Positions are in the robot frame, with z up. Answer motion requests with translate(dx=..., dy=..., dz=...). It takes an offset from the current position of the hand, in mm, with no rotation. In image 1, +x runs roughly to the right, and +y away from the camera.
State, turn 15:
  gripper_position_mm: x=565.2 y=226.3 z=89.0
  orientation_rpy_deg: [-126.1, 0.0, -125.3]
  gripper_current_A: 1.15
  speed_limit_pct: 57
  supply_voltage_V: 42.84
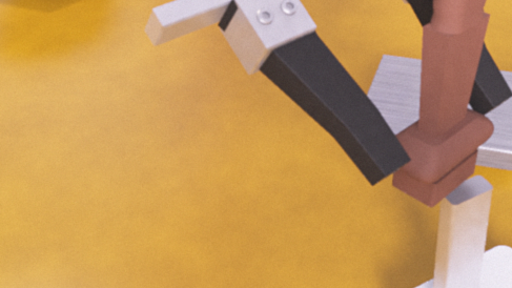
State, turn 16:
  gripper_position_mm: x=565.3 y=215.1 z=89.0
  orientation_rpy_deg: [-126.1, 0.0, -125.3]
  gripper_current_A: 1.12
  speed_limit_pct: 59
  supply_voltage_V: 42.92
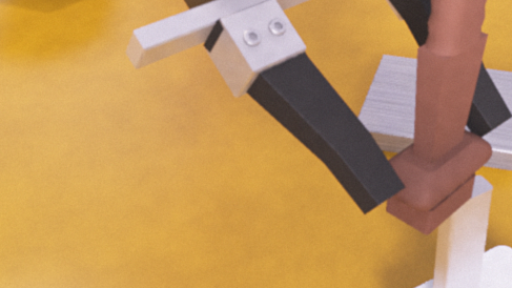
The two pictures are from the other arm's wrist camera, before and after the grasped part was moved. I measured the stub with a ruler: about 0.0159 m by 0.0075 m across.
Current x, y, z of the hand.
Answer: x=565.3 y=215.1 z=89.0

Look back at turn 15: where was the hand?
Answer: x=565.2 y=226.3 z=89.0

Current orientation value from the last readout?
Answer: [-126.1, 0.0, -125.3]
